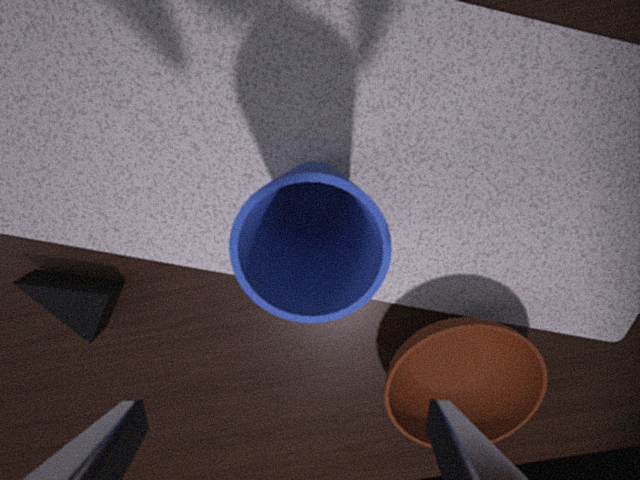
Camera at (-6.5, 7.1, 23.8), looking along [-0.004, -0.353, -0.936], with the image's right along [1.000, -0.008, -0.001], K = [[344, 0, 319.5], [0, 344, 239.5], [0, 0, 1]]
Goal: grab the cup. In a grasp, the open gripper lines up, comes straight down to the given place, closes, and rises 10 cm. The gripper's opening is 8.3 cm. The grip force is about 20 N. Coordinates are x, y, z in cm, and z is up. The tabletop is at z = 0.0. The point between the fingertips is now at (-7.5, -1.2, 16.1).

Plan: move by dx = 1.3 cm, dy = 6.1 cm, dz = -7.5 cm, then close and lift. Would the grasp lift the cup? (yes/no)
no

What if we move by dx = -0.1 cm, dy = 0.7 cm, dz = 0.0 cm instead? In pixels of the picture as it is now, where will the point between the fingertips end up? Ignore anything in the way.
(282, 394)

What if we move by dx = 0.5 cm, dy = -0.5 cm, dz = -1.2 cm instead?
(304, 395)

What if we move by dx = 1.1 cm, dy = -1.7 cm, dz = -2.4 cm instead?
(323, 395)

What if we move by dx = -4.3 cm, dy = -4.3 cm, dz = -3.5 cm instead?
(199, 422)

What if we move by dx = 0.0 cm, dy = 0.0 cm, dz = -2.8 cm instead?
(293, 351)

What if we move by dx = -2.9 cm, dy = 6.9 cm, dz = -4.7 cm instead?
(208, 157)

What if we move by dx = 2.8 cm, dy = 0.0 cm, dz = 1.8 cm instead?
(393, 471)
